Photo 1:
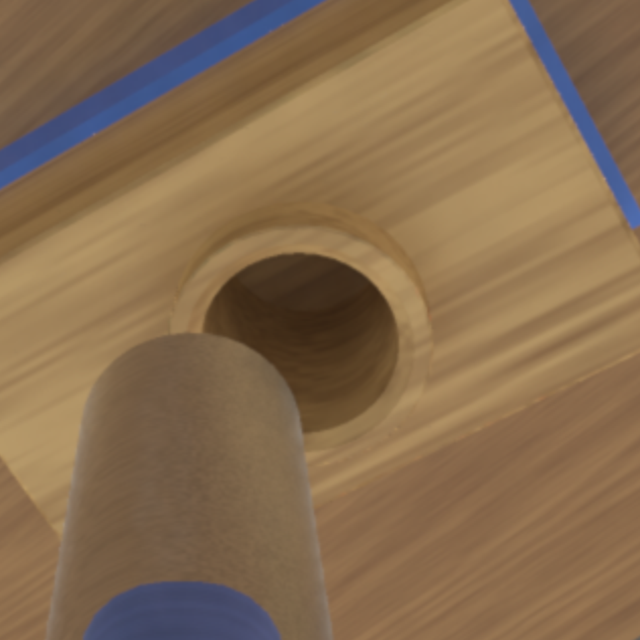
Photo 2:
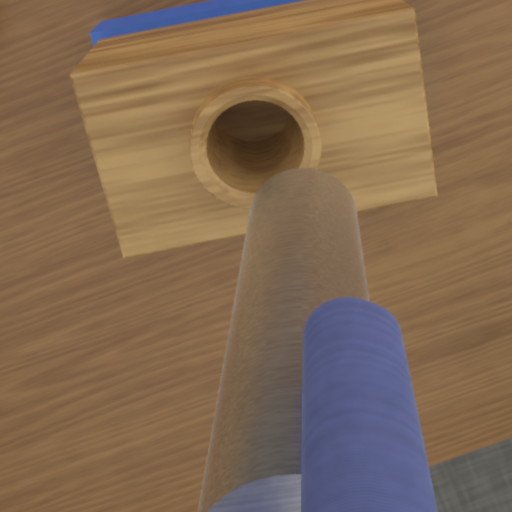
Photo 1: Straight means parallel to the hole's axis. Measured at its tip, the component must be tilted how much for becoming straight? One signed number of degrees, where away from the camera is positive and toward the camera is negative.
-3°
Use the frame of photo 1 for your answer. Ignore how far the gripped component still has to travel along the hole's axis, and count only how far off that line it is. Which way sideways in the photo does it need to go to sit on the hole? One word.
right
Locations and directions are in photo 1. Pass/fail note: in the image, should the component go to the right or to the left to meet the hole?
To the right
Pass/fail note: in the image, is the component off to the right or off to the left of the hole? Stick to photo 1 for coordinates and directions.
Off to the left
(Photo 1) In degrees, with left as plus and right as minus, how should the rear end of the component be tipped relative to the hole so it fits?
+4°
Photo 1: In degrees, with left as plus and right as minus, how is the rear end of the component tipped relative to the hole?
-4°
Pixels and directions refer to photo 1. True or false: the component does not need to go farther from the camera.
False
